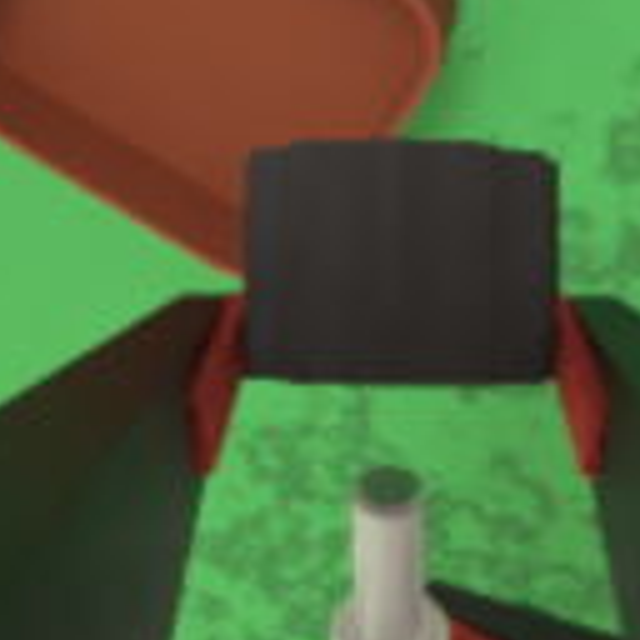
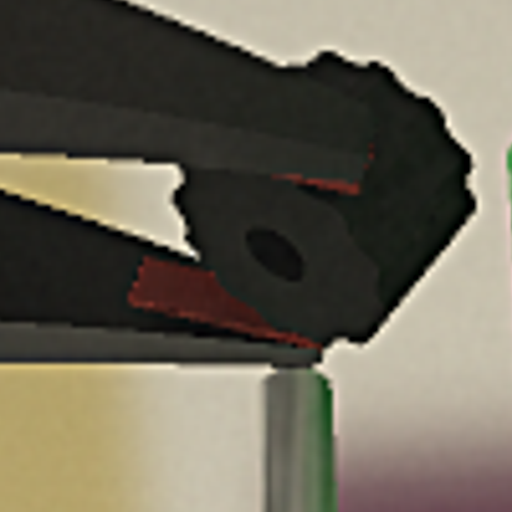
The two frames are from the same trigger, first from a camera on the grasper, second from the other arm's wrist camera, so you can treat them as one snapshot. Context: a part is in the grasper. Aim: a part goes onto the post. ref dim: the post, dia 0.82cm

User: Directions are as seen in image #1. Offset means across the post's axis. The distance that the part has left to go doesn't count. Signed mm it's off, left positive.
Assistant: -1.0 mm
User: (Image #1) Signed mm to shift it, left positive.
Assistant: 1.0 mm
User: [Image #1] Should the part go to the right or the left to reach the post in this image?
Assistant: The left
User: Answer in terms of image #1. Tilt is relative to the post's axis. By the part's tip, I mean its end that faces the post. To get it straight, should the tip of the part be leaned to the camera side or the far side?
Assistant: Lean it 36.6° to the far side.
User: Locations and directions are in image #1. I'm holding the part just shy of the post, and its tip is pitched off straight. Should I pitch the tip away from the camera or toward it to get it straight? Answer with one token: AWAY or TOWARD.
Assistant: AWAY
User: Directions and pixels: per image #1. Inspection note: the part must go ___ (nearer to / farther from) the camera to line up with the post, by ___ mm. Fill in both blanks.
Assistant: Farther from, 1.7 mm
